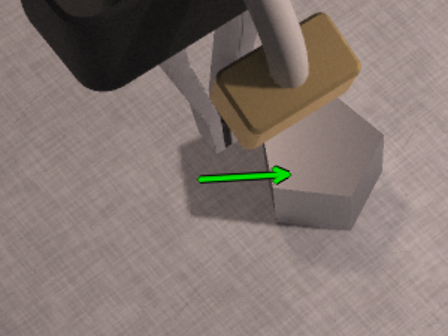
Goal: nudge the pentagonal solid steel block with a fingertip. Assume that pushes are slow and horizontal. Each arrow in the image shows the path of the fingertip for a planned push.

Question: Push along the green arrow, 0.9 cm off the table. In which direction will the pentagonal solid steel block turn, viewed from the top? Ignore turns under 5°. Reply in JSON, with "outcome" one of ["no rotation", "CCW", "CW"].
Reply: {"outcome": "no rotation"}
